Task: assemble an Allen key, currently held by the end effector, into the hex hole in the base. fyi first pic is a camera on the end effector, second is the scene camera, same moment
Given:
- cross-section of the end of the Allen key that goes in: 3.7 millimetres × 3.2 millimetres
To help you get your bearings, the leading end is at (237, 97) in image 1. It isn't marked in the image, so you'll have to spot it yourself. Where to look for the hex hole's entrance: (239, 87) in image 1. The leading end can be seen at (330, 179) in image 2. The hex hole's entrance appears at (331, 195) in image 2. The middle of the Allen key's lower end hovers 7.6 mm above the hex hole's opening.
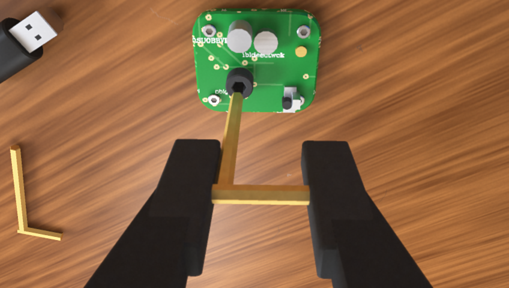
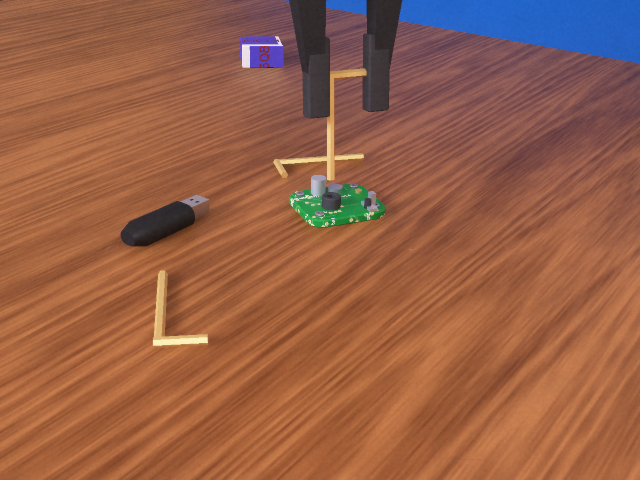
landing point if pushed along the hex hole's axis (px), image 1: (238, 85)
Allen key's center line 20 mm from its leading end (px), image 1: (232, 128)
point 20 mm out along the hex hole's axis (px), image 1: (235, 122)
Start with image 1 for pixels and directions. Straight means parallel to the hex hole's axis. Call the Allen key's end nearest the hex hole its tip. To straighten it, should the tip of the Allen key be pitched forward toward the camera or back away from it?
The tip should be pitched forward toward the camera.
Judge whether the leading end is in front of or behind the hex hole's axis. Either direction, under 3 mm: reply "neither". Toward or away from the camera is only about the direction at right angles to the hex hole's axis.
neither
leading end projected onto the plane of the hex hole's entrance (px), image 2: (330, 194)
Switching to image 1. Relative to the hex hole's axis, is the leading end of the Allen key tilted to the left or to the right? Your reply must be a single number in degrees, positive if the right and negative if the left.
1
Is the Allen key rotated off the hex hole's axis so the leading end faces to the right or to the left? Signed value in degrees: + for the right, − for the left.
1
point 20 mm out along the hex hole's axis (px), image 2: (333, 154)
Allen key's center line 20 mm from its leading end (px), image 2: (330, 136)
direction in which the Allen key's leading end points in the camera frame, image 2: [0.01, 0.93, 0.36]
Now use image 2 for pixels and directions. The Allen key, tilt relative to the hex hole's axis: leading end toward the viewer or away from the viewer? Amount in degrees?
6° toward
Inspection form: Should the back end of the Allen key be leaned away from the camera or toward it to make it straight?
The back end should be leaned 6° toward the camera.
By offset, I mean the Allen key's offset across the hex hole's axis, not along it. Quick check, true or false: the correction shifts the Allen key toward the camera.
True
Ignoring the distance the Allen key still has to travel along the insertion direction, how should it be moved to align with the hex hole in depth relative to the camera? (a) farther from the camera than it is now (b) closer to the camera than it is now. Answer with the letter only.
b
